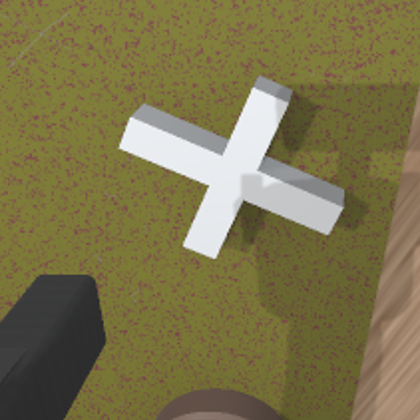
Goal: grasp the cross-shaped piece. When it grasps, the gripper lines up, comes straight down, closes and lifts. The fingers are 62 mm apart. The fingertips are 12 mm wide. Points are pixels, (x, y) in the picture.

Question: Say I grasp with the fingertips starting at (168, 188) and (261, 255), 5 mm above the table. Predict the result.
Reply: It's held firmly, and lifts cleanly.
